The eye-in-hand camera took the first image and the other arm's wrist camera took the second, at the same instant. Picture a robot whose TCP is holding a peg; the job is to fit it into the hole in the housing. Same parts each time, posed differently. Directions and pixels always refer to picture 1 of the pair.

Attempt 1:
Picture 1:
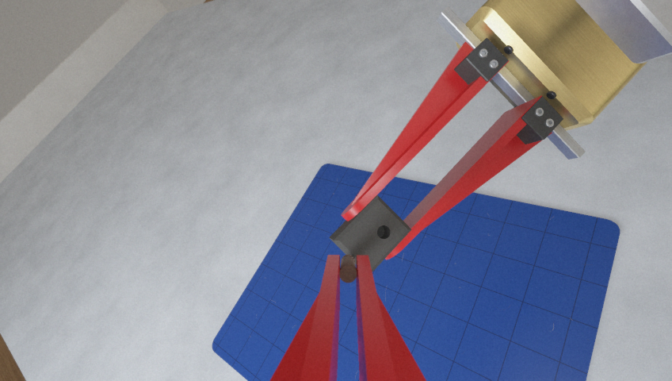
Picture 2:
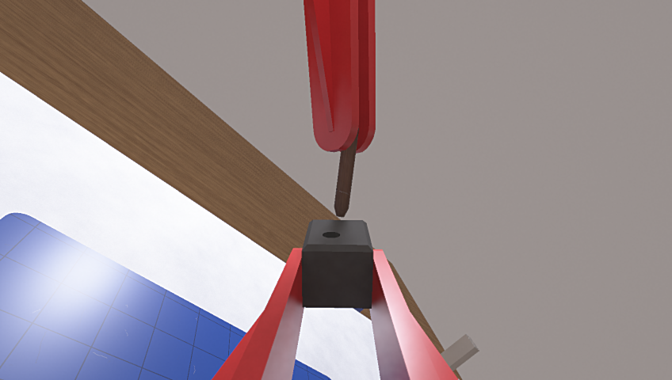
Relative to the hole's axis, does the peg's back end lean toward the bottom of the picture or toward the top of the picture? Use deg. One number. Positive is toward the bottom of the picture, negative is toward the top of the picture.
0
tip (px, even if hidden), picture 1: (348, 260)
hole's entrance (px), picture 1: (383, 232)
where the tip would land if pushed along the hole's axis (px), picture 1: (347, 260)

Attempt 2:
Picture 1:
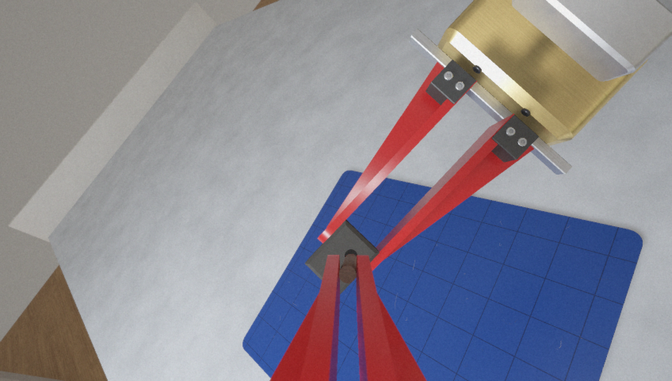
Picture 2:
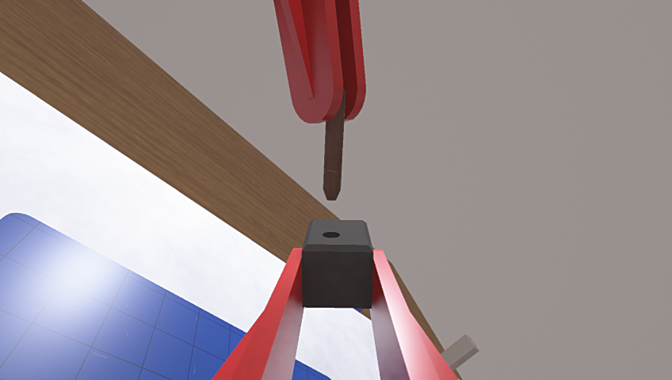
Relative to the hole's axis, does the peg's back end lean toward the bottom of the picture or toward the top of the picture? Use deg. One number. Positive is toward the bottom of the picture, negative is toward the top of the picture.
0
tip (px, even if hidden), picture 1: (351, 259)
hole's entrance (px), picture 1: (351, 255)
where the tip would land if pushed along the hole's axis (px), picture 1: (351, 255)

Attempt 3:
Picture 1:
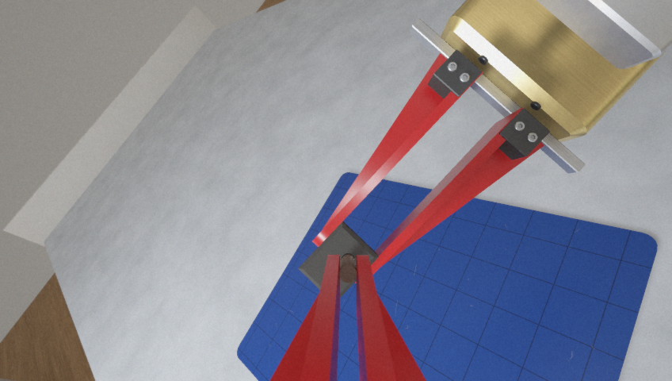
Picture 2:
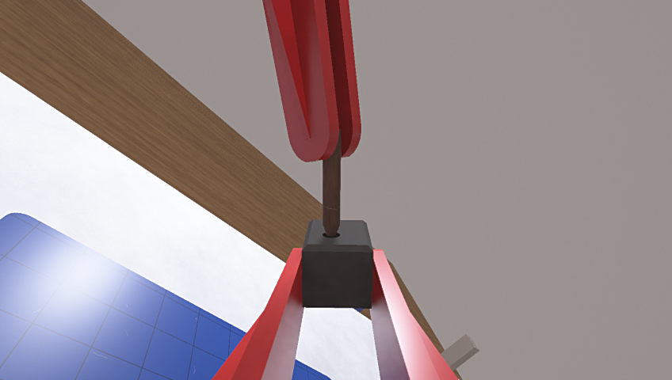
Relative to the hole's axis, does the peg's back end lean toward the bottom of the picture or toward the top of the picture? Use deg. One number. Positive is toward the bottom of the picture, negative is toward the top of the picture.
0
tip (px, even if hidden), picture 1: (348, 260)
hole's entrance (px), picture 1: (348, 260)
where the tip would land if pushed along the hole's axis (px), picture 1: (348, 260)

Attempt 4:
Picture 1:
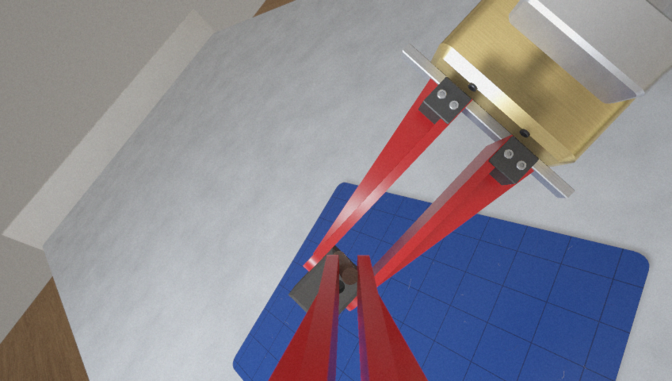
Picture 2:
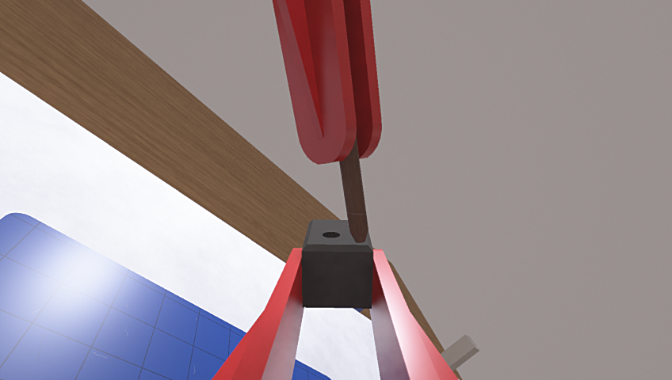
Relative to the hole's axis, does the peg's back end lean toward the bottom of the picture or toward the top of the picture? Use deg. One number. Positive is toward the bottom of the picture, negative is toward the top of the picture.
4
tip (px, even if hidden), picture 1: (337, 256)
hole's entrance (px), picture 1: (337, 286)
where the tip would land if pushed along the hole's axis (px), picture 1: (338, 255)

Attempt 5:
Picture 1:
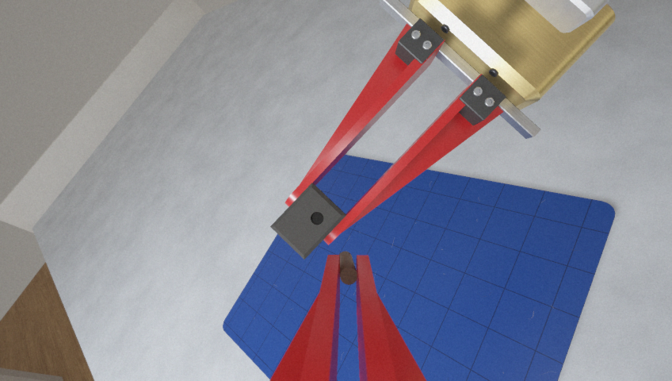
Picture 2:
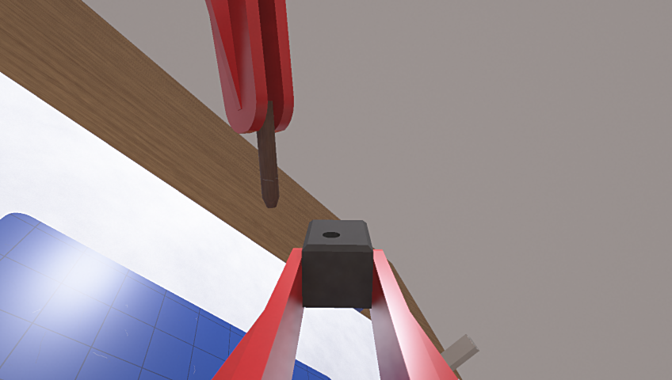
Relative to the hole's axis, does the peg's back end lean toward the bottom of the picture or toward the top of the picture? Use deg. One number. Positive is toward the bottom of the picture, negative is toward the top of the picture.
2
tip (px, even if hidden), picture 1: (344, 256)
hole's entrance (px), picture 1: (317, 218)
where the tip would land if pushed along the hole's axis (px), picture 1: (344, 253)
